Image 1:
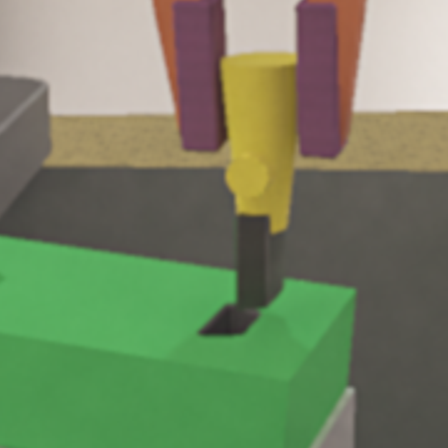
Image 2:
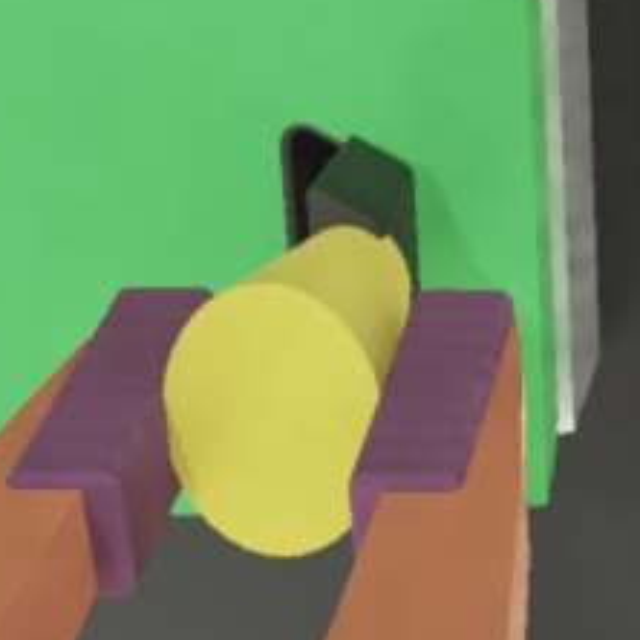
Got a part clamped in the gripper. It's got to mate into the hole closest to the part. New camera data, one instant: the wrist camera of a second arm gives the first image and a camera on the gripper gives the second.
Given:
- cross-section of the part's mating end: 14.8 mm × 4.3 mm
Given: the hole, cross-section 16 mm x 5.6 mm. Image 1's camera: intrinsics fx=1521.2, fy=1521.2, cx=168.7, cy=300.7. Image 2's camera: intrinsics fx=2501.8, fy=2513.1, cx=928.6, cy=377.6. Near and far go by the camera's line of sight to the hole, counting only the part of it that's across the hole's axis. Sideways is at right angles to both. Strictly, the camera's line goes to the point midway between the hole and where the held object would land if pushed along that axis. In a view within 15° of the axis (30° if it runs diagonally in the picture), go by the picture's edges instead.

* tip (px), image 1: [262, 298]
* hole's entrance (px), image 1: [232, 321]
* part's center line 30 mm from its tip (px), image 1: [264, 98]
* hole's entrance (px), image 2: [335, 242]
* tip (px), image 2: [387, 237]
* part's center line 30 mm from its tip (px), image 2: [295, 386]
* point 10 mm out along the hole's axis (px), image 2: [316, 286]
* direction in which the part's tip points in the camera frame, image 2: [-0.03, -0.34, 0.94]
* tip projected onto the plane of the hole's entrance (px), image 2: [393, 222]
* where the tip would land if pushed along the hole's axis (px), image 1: [260, 322]

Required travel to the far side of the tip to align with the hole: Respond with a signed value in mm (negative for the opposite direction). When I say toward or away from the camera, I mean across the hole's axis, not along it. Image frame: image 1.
-0.4

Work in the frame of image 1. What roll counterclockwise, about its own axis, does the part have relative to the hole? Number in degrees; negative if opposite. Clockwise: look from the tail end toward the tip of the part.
0

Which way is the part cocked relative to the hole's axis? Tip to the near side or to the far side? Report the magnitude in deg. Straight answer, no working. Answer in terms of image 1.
near side, 1°

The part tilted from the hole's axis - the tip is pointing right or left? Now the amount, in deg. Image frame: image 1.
right, 4°

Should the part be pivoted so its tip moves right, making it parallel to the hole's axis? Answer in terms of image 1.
no

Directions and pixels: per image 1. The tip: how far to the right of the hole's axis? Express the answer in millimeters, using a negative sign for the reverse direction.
4.3

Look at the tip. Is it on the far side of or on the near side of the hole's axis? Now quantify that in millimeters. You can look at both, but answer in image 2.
near side, 3.0 mm
